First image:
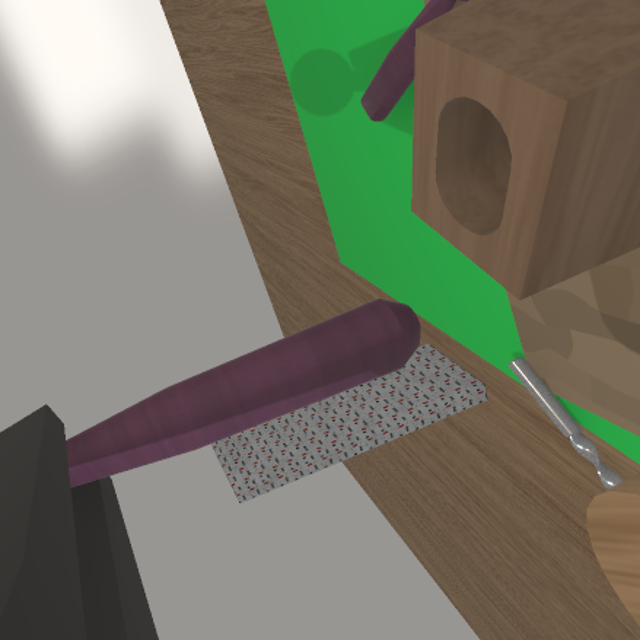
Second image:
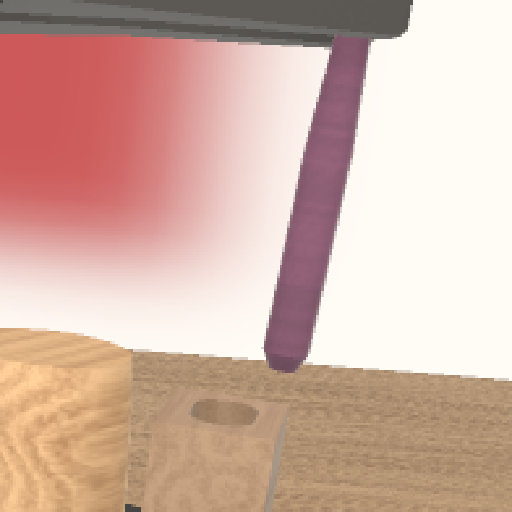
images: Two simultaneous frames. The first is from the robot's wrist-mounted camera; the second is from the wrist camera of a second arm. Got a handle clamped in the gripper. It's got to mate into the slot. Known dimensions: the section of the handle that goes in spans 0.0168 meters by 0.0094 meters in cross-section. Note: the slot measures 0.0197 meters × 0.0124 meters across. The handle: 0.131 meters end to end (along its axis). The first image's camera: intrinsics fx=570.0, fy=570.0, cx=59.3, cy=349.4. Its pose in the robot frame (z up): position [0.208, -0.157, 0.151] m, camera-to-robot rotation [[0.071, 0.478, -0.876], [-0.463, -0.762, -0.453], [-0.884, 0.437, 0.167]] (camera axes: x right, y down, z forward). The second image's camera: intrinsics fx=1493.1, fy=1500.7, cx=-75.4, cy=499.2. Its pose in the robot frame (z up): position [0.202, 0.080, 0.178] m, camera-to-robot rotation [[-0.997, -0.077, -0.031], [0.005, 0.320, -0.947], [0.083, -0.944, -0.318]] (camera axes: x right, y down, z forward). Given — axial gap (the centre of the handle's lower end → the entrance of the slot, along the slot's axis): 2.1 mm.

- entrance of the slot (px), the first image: (469, 170)
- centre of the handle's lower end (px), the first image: (411, 325)
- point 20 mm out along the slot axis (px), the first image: (317, 244)
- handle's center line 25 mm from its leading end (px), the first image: (279, 379)
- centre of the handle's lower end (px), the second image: (283, 367)
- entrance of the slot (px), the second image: (224, 412)
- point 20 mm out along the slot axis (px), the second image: (239, 309)
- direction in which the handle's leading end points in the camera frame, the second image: [-0.13, 0.94, 0.33]
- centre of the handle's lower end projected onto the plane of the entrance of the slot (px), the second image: (281, 376)
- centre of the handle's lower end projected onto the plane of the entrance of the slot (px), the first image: (422, 320)
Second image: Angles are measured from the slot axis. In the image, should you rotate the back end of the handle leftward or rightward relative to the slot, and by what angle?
Leftward, 3°
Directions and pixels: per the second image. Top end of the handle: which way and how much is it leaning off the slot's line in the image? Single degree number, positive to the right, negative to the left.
3°
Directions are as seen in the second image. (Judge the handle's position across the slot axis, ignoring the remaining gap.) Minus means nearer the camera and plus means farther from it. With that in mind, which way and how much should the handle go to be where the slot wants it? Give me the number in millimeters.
-38.4 mm
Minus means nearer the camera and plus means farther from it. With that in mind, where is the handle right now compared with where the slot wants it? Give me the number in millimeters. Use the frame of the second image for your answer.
+38.4 mm
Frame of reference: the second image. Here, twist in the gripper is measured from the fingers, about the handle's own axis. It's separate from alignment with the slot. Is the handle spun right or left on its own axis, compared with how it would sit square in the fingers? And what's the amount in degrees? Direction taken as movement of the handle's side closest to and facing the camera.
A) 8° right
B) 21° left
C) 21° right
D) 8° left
B
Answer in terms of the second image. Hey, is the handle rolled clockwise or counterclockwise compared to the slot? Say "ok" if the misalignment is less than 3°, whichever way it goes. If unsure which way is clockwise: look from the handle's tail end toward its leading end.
ok
